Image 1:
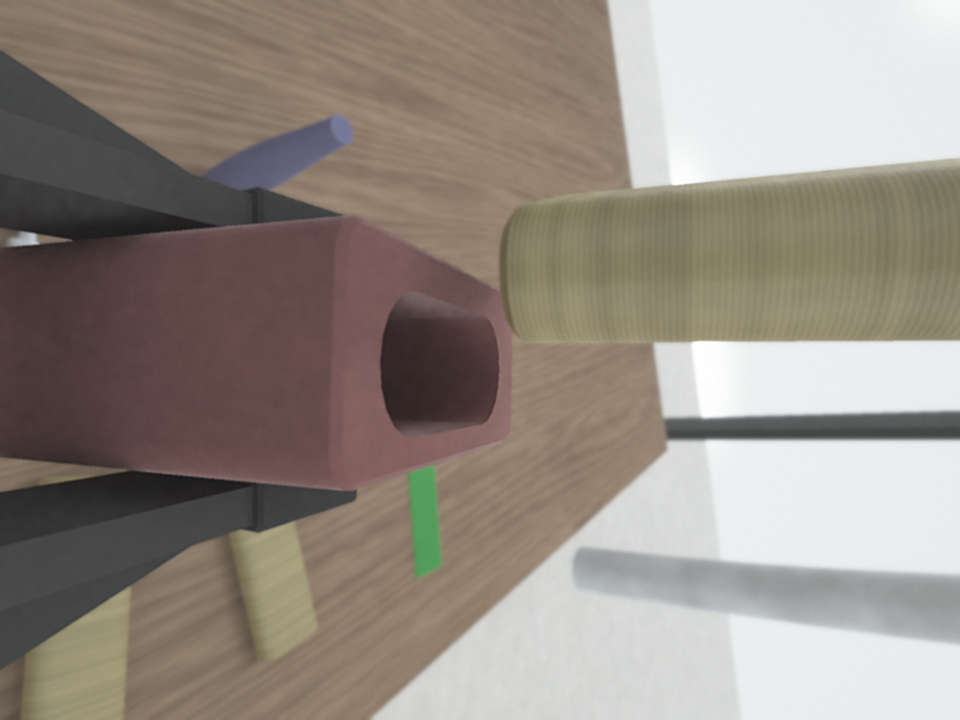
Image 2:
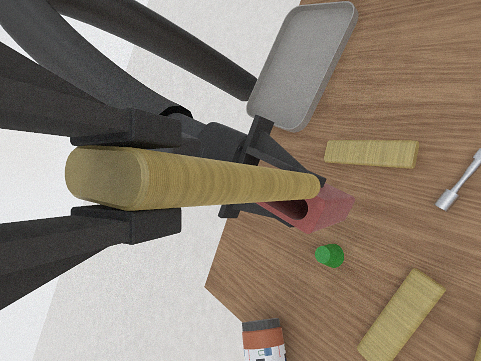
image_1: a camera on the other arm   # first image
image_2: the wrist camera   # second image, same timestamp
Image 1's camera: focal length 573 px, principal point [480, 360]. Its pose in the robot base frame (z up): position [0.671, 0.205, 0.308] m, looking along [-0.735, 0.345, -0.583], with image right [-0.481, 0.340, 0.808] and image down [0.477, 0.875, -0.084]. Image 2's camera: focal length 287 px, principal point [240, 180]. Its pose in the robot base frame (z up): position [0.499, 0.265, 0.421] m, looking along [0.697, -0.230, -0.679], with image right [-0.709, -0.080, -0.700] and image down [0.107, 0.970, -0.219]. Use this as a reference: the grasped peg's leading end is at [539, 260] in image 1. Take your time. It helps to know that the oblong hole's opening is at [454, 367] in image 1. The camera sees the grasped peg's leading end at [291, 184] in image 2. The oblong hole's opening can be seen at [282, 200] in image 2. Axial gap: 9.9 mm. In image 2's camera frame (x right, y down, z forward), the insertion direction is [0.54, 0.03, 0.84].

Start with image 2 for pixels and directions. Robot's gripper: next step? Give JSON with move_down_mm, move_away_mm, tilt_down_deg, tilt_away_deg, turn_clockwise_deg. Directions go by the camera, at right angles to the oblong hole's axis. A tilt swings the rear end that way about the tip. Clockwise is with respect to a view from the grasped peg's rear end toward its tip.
{"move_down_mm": 10.5, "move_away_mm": 11.2, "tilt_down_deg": 0, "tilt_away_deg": 0, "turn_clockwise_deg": 20}
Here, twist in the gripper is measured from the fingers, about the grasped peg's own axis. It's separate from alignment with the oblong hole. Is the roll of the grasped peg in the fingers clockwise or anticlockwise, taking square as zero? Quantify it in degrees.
5° clockwise
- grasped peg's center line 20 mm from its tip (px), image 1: [699, 251]
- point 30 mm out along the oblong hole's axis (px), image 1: [701, 370]
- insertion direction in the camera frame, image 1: [-0.94, -0.01, 0.34]
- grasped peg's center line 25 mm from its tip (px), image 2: [274, 183]
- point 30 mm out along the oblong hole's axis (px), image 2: [262, 201]
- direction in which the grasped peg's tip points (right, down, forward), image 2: [0.55, 0.03, 0.84]
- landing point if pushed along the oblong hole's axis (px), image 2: [297, 184]
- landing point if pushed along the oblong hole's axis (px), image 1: [469, 264]
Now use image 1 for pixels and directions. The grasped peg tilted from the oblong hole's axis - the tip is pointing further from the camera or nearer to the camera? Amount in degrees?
0°
